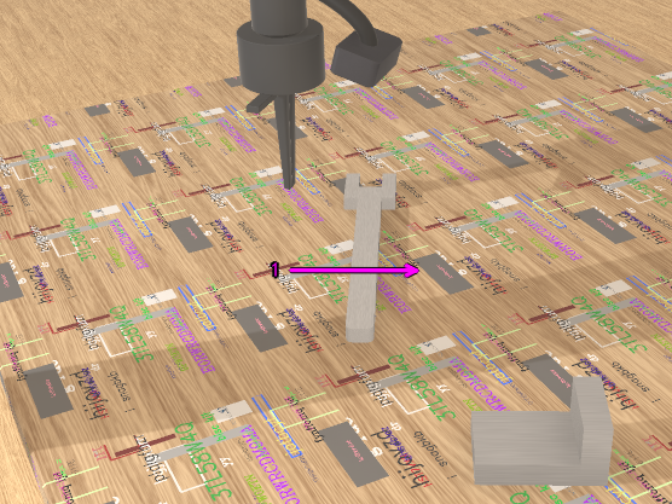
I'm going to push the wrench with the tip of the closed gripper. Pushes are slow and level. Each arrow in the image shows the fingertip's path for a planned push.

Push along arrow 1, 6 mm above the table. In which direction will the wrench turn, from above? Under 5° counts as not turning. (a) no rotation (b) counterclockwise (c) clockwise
b
